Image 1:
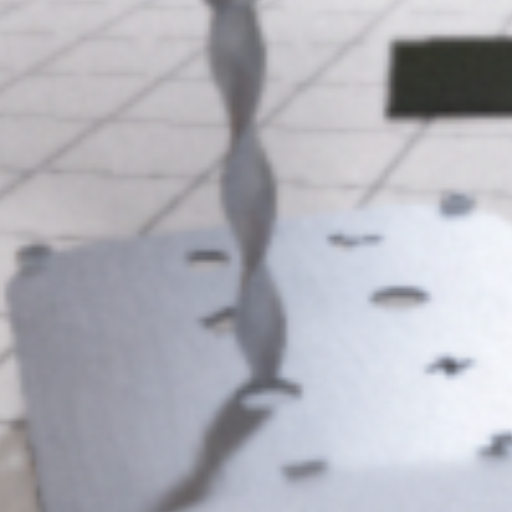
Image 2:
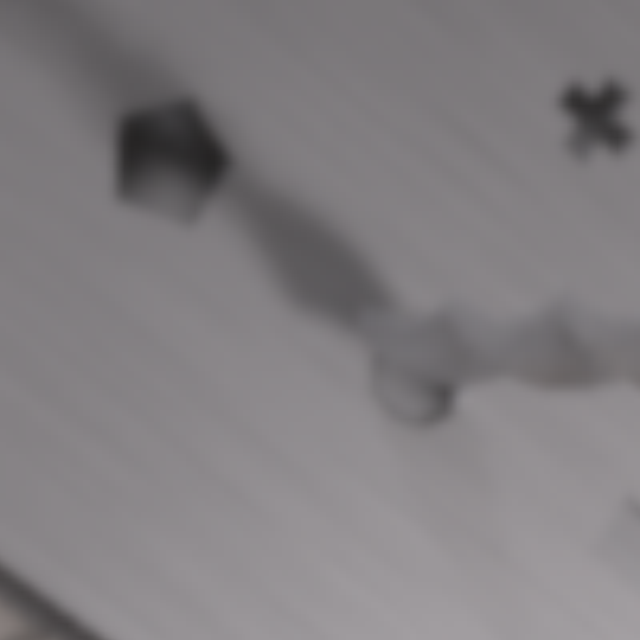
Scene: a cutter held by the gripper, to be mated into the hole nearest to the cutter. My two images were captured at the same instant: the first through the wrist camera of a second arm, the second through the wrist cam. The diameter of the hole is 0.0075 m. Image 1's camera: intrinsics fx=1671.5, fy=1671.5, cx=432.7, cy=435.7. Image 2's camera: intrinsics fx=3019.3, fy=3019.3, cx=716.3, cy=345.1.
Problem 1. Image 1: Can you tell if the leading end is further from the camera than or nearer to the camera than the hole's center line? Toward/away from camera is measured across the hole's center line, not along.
Further

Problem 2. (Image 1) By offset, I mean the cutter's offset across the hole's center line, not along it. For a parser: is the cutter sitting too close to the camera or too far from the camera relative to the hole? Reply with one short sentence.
It is too far from the camera.
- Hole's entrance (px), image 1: (268,393)
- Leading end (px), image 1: (263,373)
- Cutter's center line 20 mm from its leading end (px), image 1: (251,226)
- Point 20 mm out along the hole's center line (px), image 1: (256,244)
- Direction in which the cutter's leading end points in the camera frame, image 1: [0.03, 0.89, 0.46]
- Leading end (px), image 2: (393,336)
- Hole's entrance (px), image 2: (422,368)
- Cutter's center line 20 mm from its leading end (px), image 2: (509,338)
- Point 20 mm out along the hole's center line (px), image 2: (539,370)
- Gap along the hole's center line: 1.1 mm
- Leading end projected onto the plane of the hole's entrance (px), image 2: (387,336)
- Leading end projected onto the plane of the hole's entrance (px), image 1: (264,381)

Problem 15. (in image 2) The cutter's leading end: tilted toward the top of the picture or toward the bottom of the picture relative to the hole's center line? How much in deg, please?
Up, 1 degree
